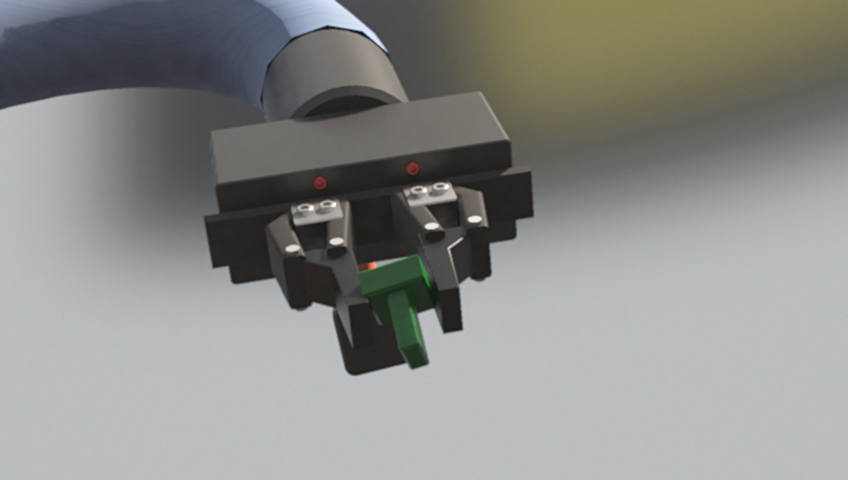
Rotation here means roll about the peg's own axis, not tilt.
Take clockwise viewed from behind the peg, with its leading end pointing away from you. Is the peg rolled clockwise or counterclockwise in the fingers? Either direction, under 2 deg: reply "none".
clockwise

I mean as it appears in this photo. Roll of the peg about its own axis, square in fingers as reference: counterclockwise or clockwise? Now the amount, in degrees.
14 deg counterclockwise

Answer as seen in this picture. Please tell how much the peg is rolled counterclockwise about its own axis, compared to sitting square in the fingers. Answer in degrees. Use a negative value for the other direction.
+14
